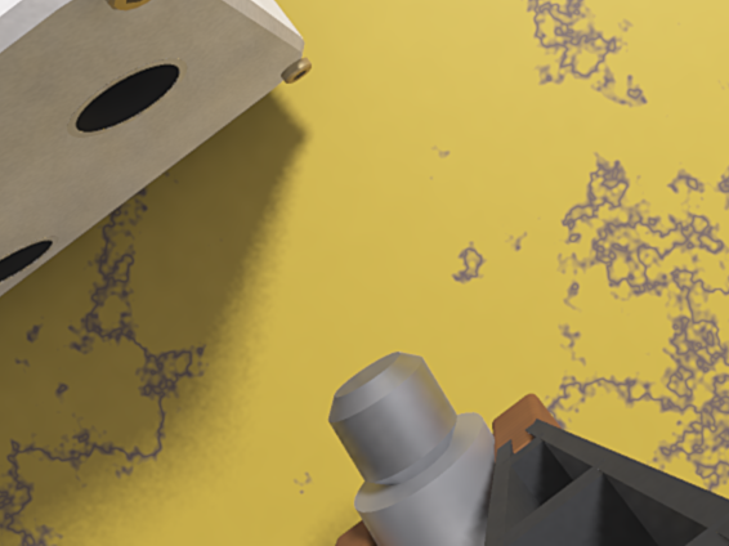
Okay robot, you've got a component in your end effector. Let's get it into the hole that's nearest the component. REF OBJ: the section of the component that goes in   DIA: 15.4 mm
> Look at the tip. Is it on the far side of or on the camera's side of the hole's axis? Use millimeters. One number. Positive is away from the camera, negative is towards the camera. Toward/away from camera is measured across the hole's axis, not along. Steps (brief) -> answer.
Tip at (367, 373), hole at (129, 98)
Gap along the axis ≈ 51.7 mm
Pushed straight in, it lands at (144, 80)
Its miss has a component of 8.0 px towards the camera
Scale that way ≈ 2.47 px/mm
Offset = 8.0 / 2.47 = 3.2 mm
Answer: -3.2
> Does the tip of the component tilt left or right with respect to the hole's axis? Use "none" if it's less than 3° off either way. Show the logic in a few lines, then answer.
Tip at (367, 373)
20 mm back along its center line: (441, 495)
If it were straight, that would be at (453, 487)
The difference has a component of 14.9 px left
At about 7.48 px/mm, that's 14.9 / 7.48 = 2.0 mm
Its tail end leans asin(2.0 / 20) = 6° that way, so its tip points right
Answer: right
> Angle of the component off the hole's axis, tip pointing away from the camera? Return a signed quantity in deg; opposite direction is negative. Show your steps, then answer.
Tip at (367, 373)
20 mm back along its center line: (441, 495)
If it were straight, that would be at (453, 487)
The difference has a component of 1.9 px away from the camera
At about 2.35 px/mm, that's 1.9 / 2.35 = 0.8 mm
Its tail end leans asin(0.8 / 20) = 2° that way, so its tip points towards the camera
Answer: -2
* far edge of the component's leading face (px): (363, 368)
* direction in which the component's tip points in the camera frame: [-0.52, -0.86, -0.01]
